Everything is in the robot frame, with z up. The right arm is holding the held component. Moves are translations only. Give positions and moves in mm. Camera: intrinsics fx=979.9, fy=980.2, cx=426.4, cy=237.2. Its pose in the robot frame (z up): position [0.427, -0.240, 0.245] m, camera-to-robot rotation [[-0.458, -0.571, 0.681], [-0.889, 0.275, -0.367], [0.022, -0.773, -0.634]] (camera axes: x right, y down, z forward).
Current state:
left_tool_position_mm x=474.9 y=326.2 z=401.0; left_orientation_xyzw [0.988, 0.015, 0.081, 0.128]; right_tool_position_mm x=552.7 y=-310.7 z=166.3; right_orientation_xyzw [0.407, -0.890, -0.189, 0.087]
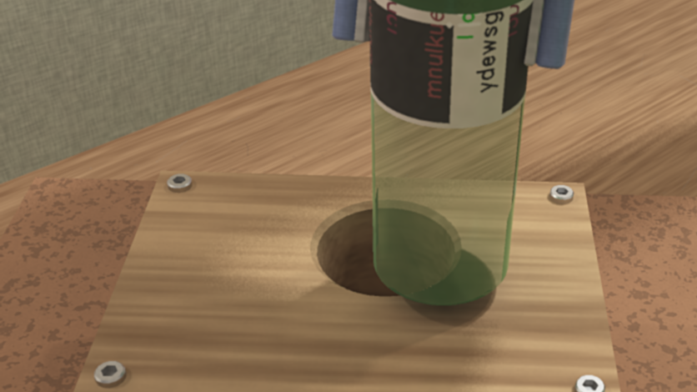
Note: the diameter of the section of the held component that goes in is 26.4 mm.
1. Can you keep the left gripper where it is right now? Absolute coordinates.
x=474.9 y=326.2 z=401.0

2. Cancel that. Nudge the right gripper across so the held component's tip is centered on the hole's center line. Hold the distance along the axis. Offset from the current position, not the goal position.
x=14.1 y=5.2 z=0.0
